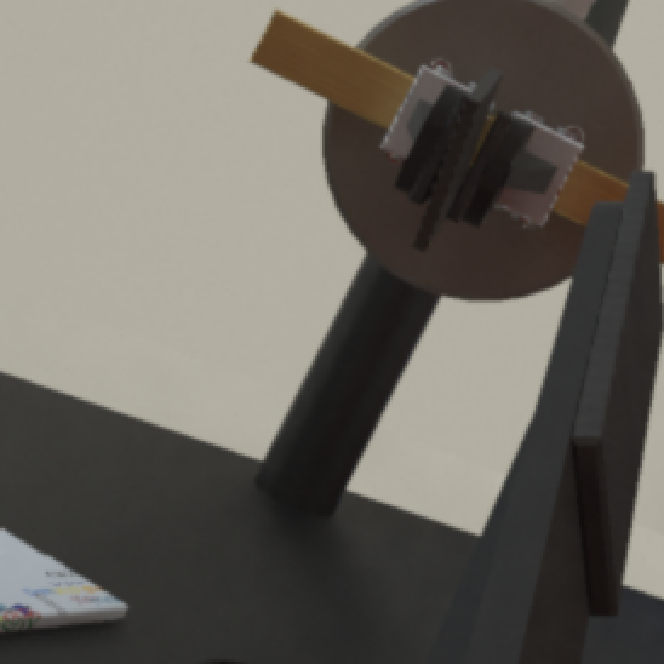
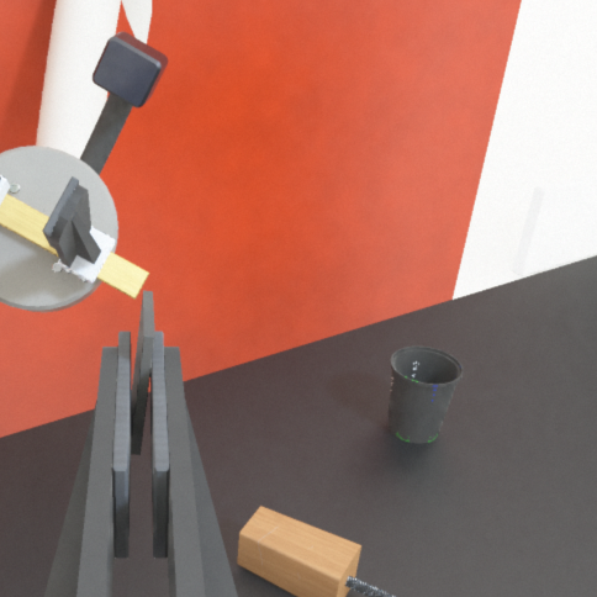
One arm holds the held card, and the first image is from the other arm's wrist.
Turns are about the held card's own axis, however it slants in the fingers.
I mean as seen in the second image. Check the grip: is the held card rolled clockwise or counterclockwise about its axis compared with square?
Clockwise

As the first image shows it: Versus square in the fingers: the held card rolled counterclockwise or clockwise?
Counterclockwise

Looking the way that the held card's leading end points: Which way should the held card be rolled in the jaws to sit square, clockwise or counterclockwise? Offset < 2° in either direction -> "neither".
Counterclockwise
